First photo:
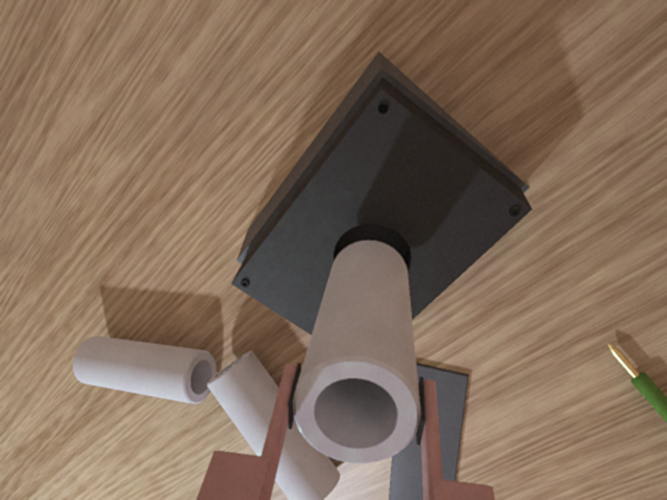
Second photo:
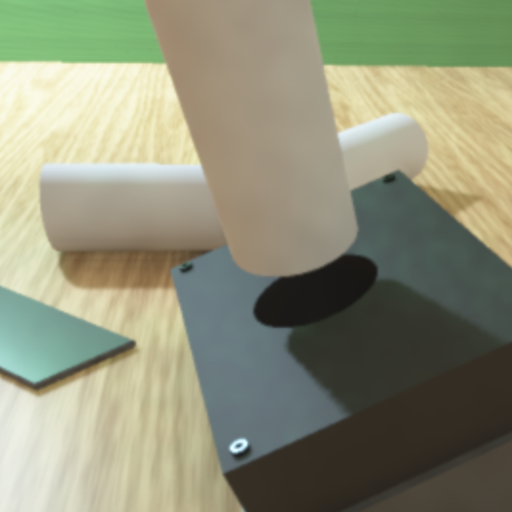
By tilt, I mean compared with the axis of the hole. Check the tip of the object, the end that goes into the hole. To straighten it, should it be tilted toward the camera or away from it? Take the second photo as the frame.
Toward the camera
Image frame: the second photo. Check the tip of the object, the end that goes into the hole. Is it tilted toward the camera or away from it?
Away from it
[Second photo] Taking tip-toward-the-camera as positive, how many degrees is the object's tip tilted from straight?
-8 degrees
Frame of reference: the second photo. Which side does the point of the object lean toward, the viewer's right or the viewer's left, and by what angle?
The viewer's left, 6°
